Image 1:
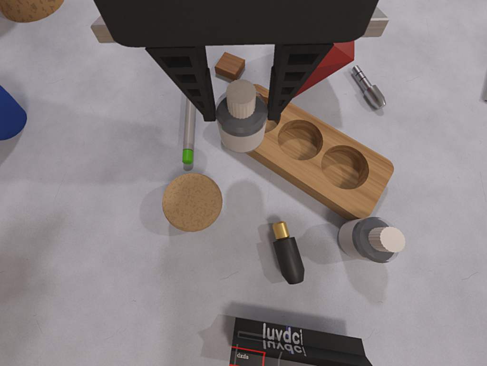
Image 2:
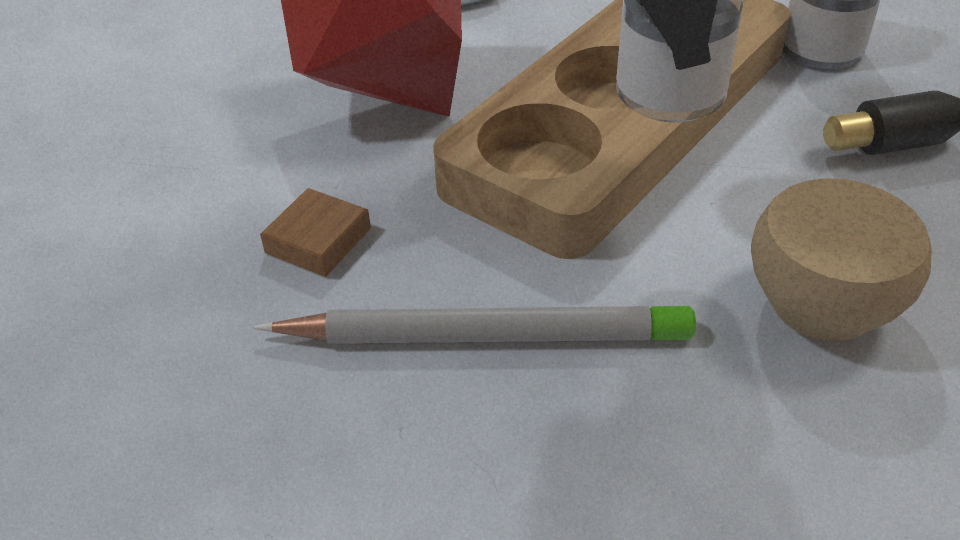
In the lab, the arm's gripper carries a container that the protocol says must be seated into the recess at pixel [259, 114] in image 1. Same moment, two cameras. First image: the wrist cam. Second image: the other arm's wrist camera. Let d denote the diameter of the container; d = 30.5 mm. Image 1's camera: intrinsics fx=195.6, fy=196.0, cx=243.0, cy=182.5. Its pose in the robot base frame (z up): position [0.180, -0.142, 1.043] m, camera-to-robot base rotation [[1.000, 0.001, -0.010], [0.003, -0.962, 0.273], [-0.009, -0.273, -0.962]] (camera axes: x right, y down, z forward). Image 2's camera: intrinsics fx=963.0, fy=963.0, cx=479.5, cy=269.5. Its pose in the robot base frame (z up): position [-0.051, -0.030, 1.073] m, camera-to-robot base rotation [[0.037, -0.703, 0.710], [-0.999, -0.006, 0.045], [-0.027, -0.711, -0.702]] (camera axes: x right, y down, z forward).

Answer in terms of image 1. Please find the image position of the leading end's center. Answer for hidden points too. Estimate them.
[242, 135]
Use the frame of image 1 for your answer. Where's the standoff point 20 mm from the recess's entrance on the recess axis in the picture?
[260, 99]
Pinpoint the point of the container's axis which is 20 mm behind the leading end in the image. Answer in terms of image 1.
[241, 118]
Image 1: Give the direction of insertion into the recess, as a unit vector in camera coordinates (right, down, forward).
[0.01, 0.27, 0.96]
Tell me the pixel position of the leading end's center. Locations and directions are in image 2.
[670, 94]
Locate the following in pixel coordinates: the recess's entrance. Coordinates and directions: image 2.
[539, 139]
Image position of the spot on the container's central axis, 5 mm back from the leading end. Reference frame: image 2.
[672, 79]
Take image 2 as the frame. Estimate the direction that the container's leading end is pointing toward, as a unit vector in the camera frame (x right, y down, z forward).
[0.03, 0.71, 0.70]
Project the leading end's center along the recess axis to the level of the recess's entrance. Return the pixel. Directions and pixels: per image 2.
[660, 169]
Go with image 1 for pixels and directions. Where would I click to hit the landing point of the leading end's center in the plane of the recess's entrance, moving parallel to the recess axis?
[242, 151]
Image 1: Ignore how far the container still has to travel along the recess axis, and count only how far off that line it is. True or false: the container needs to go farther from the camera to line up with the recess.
True
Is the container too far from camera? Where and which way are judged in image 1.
No
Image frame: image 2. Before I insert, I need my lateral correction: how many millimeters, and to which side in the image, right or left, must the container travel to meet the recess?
37.4 mm, left
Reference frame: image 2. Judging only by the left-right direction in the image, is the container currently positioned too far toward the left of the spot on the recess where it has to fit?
No
